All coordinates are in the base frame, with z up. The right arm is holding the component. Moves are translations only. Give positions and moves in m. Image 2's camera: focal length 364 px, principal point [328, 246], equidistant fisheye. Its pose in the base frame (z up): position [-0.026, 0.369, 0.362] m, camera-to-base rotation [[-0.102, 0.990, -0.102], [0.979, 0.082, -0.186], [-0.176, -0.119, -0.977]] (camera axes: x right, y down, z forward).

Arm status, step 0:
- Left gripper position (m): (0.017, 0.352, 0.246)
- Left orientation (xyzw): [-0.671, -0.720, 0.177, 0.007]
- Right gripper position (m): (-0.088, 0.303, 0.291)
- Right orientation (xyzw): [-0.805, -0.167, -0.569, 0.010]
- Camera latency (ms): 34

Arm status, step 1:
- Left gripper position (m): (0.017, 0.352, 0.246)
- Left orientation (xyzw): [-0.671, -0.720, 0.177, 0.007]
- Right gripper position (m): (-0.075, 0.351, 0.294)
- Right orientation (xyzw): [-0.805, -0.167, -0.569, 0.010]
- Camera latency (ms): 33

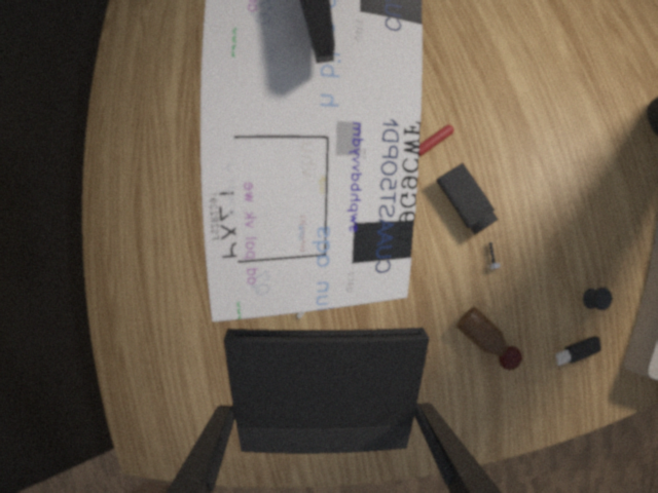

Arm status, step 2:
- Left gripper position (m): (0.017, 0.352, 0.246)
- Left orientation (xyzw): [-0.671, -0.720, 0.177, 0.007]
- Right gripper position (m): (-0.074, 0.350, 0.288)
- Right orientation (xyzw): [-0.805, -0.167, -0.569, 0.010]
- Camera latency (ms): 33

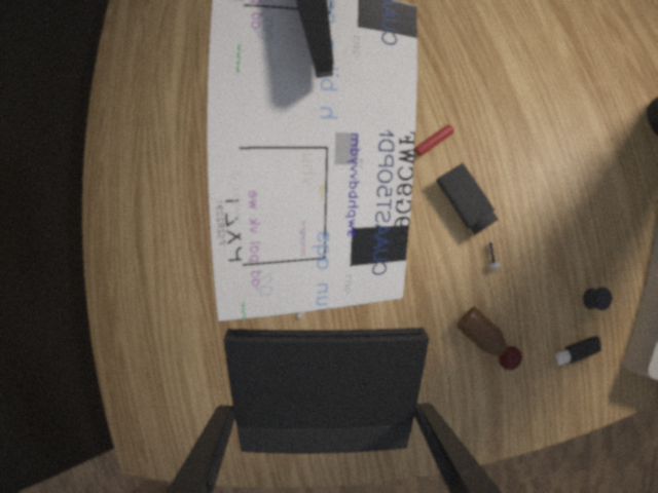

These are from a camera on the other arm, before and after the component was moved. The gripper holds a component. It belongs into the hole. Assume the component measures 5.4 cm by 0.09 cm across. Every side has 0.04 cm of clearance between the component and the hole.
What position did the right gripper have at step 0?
(-0.088, 0.303, 0.291)

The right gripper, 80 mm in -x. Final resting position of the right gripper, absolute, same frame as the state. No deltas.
(-0.154, 0.350, 0.288)
